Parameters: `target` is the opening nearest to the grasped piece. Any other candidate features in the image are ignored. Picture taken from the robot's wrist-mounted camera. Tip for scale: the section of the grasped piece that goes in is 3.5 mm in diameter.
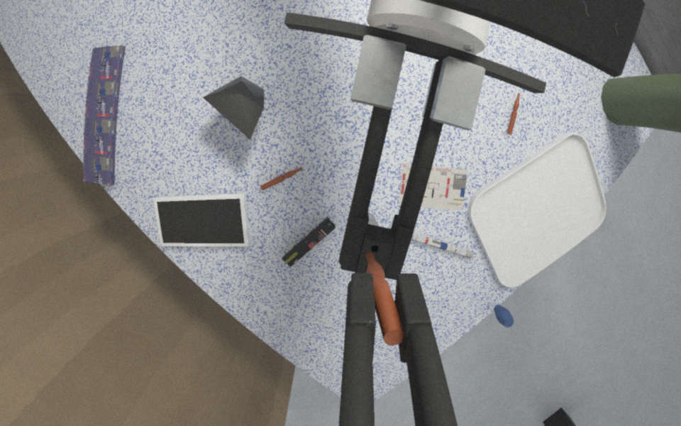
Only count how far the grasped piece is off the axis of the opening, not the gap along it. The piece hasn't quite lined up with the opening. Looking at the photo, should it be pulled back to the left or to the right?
It should be pulled back to the right.

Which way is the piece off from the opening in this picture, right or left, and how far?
Left, 2 mm

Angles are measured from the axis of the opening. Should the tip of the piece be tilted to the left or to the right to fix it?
The tip should be tilted to the right.

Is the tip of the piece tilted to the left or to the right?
The tip is tilted to the left.
